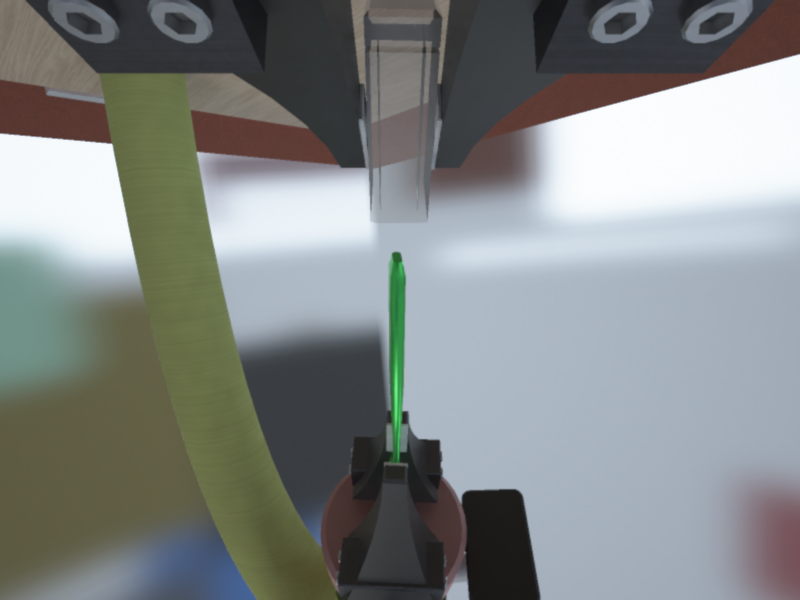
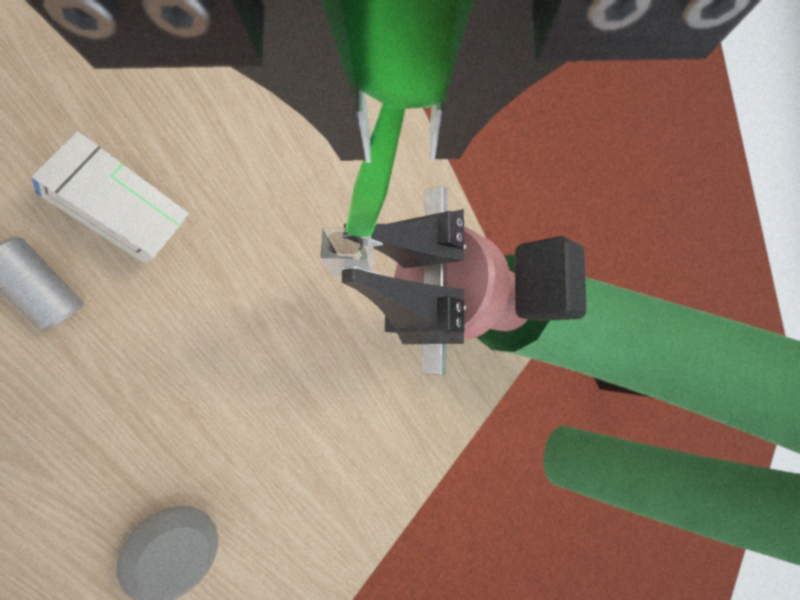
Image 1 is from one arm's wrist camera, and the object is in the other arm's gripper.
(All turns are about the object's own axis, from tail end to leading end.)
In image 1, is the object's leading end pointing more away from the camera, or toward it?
Toward

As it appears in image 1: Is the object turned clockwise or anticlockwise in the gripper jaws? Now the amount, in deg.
Anticlockwise, 7.9°

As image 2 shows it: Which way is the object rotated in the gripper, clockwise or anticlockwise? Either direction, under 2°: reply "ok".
Clockwise

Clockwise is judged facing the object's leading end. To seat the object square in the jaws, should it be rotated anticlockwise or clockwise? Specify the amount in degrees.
Clockwise, 7.9°
